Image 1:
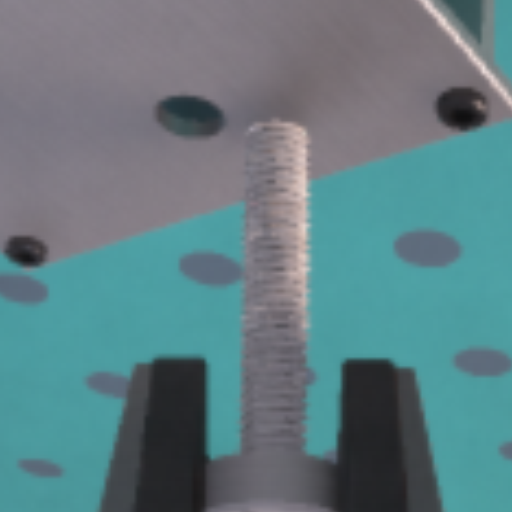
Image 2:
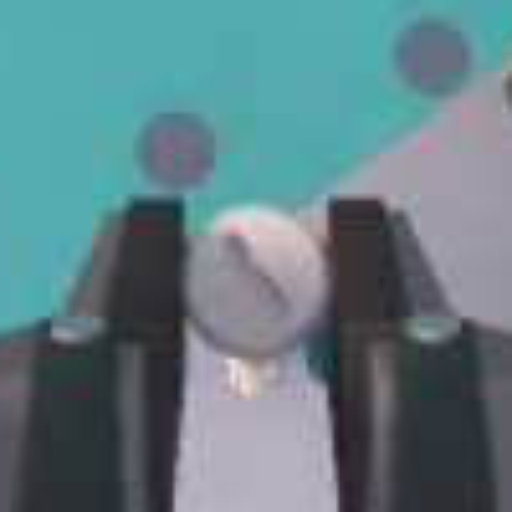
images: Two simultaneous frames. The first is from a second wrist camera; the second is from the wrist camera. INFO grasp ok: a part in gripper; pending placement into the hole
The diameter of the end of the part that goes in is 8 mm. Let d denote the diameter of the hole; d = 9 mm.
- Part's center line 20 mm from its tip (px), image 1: (275,286)
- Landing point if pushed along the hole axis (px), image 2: (253,365)

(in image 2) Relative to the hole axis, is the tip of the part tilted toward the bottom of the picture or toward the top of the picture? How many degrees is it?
Down, 10 degrees
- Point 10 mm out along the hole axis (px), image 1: (177,182)
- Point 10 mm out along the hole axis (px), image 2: (352,352)
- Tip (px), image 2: (255,365)

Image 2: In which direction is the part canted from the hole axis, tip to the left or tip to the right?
Right
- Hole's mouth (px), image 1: (189,117)
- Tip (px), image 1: (276,134)
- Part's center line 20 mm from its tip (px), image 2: (255,333)
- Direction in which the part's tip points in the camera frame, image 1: [0.05, -0.96, 0.29]

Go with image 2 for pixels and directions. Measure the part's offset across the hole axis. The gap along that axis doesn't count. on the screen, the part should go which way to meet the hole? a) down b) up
b
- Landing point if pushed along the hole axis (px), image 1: (278,118)
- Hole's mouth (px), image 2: (339,355)
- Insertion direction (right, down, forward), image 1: [0.17, -0.89, 0.43]

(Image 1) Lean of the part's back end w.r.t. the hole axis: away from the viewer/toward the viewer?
Away

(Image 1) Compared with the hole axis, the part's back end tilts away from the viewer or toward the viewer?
Away
